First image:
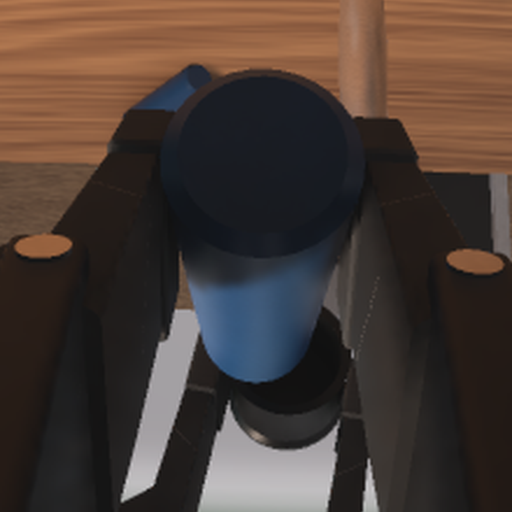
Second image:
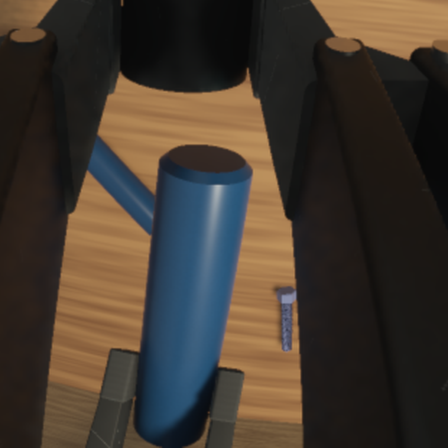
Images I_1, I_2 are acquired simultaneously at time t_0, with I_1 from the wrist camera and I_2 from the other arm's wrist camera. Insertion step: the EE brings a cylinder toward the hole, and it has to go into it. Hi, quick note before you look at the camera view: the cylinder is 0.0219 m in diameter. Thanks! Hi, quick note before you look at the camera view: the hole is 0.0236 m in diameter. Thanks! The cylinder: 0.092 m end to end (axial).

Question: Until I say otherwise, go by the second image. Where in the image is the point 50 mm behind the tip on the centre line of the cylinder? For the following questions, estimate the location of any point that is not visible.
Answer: (183, 327)
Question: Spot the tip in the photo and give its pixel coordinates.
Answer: (207, 157)
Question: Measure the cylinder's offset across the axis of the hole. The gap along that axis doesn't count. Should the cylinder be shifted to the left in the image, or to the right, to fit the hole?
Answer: It should be shifted to the left.
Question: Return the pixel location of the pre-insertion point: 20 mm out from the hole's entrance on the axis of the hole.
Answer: (178, 152)
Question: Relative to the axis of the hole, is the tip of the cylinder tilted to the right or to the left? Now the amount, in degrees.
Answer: right, 2.7°
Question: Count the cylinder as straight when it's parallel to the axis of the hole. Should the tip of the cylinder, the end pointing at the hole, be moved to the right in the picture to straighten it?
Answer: No
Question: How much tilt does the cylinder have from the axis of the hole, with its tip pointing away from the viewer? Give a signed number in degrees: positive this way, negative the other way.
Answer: 5.7
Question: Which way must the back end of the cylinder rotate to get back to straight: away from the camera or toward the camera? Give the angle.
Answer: Away from the camera, 5.7°
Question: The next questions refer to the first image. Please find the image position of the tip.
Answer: (256, 330)
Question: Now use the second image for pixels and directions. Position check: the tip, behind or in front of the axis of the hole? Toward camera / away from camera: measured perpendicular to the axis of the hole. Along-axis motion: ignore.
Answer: in front
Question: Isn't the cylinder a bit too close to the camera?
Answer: Yes
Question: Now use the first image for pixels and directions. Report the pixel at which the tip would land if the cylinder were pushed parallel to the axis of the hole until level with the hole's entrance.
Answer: (258, 357)
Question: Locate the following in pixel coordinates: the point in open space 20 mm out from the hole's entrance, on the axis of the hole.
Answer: (290, 326)
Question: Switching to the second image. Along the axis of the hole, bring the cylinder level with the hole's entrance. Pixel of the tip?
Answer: (213, 75)
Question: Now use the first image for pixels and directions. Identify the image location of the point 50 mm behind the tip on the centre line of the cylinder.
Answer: (258, 262)
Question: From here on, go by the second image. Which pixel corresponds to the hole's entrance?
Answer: (183, 71)
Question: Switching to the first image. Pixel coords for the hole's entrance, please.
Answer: (289, 354)
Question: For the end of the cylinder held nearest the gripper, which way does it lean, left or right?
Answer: right
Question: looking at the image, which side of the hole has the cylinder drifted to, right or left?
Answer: left
